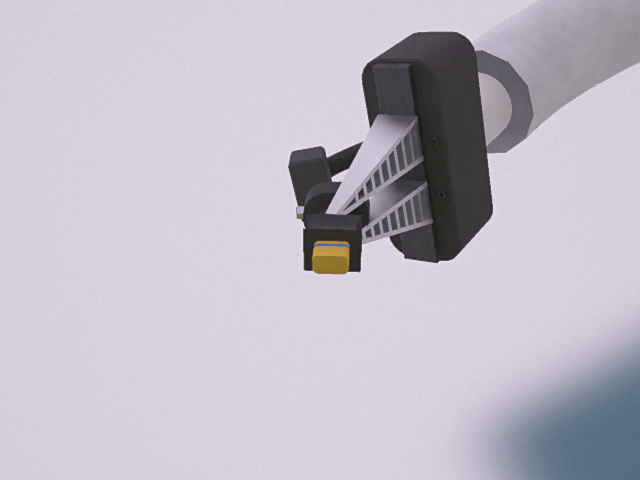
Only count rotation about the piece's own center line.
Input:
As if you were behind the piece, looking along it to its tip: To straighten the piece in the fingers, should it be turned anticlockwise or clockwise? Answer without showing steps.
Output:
clockwise

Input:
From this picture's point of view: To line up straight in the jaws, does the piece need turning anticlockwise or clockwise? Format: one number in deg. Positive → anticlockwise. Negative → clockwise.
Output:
+10
